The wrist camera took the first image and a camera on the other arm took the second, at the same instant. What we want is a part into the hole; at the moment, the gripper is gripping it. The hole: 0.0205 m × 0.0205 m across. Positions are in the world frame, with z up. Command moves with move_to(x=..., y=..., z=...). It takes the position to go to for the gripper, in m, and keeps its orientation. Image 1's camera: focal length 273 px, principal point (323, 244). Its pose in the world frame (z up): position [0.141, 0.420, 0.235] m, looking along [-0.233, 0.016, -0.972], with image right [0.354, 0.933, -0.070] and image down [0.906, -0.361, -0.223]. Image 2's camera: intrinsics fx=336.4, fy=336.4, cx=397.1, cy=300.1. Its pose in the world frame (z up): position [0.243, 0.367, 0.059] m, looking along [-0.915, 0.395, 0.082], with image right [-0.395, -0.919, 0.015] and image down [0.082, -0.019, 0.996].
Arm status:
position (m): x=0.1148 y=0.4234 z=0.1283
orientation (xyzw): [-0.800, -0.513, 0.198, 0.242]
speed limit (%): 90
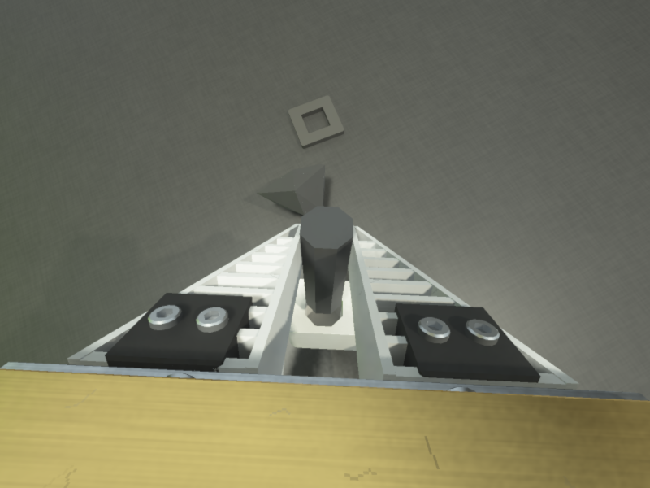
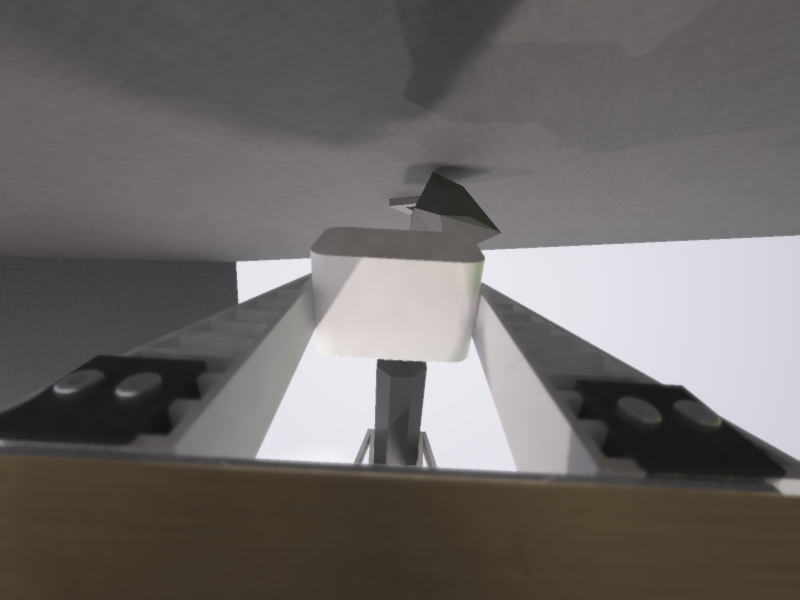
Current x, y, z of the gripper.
x=0.1148 y=0.4234 z=0.1283
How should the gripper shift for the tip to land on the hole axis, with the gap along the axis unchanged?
move_to(x=0.1161, y=0.4234, z=0.1287)
